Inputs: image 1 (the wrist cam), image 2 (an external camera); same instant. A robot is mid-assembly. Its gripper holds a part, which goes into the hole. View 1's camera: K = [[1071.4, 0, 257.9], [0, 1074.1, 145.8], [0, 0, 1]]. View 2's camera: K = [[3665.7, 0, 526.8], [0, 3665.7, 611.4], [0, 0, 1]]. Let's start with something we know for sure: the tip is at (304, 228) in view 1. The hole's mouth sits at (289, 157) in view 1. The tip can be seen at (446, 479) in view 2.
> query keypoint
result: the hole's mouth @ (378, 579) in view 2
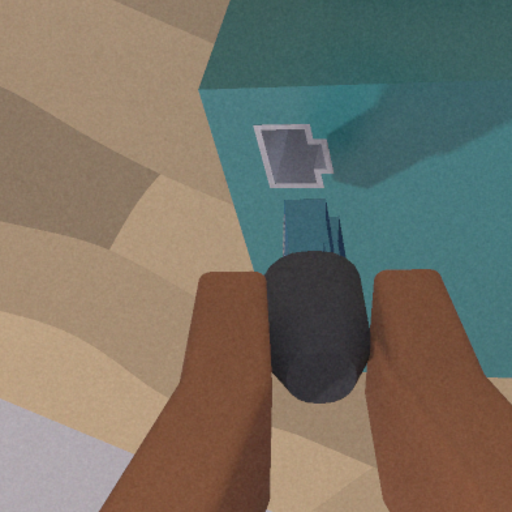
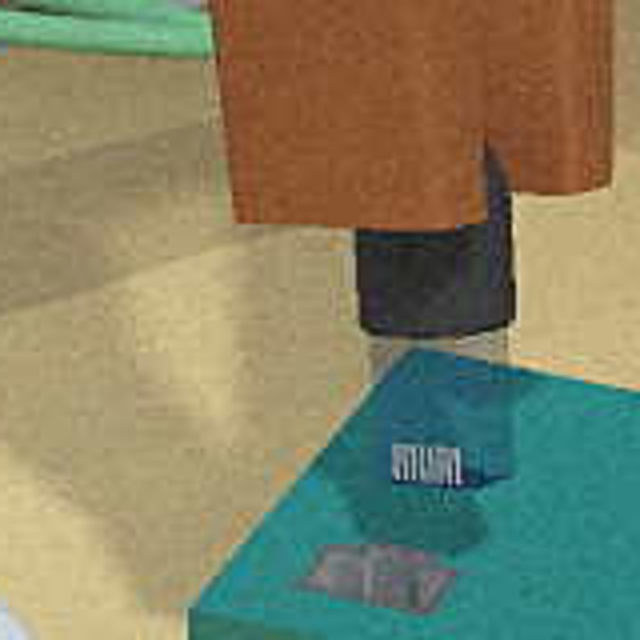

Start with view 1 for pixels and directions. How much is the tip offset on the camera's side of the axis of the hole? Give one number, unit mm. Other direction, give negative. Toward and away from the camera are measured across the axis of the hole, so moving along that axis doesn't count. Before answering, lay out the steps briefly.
View 1: tip at (304, 228), hole at (289, 157)
View 2: tip at (446, 479), hole at (378, 579)
Let g be the gap along the axis, d the offset away from view 1's camera, and s the offset to the right in view 1
s ≈ 4.9 mm
In view 1 it looks 10.6 mm out along the axis: 0.71 g + 0.7 d - 0.01 s = 10.6
In view 2 it looks 9.8 mm out along the axis: 0.86 g - 0.33 d + 0.39 s = 9.8
Solving: g = 10.8 mm, d = 4.3 mm
=> -4.3

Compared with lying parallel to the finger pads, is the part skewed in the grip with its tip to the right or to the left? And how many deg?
0 degrees

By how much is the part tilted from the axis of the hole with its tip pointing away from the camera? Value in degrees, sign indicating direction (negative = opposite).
+15

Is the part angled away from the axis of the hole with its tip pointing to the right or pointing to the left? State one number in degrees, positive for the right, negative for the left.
-11

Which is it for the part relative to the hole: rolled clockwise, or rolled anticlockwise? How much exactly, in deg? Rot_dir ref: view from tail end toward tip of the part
clockwise, 11 degrees

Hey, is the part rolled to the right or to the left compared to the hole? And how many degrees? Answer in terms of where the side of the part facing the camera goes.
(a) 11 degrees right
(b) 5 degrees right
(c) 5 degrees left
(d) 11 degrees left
a

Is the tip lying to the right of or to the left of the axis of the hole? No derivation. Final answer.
right

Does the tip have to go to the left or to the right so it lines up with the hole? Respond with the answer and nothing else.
left
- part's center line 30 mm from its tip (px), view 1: (319, 357)
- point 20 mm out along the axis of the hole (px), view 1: (266, 248)
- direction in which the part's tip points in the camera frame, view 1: [-0.03, -0.51, 0.86]
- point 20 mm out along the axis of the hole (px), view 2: (381, 399)
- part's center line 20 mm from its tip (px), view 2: (435, 274)
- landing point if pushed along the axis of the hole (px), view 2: (443, 574)
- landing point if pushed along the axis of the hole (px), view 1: (314, 181)

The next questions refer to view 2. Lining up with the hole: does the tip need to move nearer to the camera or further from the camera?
nearer

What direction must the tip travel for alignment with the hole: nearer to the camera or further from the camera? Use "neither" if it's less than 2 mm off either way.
neither
